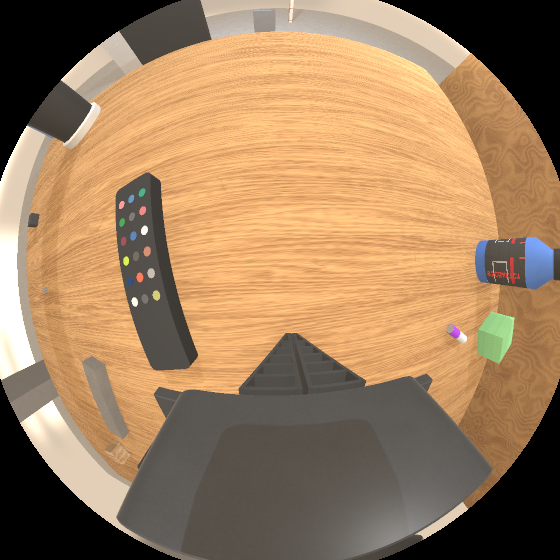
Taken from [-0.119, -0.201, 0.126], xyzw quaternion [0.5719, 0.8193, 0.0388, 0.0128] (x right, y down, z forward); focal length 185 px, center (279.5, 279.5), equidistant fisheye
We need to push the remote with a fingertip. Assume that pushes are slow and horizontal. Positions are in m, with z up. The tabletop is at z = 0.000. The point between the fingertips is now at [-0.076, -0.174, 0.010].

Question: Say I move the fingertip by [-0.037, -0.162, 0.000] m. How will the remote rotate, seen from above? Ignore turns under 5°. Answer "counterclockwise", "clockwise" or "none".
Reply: counterclockwise

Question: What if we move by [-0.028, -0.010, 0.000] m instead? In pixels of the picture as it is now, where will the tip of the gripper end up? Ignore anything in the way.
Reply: [291, 298]
